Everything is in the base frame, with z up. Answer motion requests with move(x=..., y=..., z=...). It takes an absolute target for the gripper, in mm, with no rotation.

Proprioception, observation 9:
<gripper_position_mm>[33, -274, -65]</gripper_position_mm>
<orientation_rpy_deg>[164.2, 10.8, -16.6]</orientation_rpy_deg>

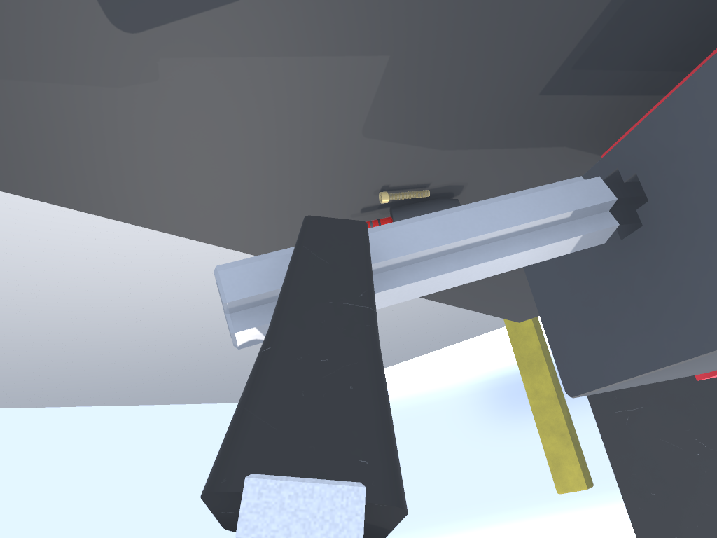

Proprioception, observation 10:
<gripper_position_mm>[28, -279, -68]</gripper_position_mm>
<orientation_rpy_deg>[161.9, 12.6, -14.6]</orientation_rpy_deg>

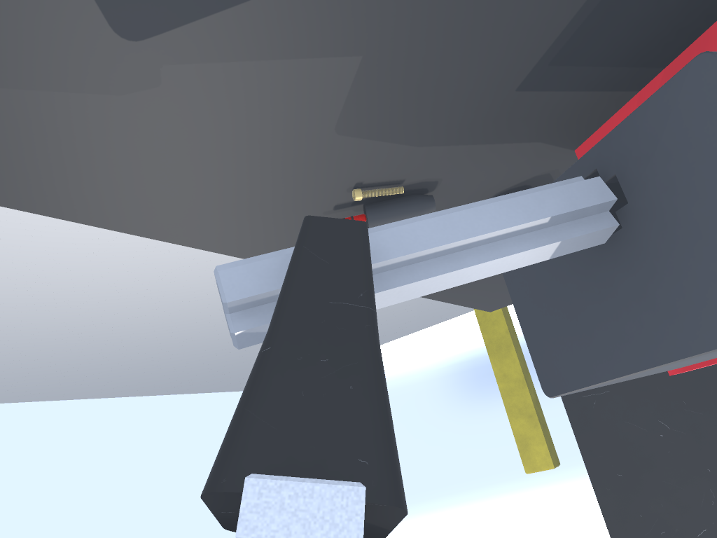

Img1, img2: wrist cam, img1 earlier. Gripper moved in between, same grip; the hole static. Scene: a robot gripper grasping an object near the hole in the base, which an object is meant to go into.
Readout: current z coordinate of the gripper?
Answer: -68
